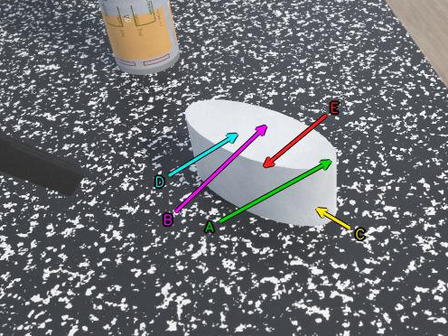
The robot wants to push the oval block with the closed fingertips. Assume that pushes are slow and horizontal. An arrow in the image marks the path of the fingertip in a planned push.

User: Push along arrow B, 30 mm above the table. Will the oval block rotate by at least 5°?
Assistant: Yes
